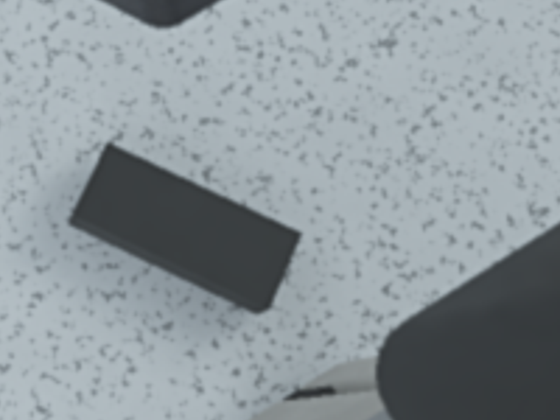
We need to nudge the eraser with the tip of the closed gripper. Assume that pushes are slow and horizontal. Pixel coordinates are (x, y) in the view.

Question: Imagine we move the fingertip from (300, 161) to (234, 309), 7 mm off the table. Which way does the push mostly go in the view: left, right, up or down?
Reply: down

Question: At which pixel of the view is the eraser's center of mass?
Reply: (182, 228)

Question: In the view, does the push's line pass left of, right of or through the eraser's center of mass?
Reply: Right of it

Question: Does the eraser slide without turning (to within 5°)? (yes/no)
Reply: no
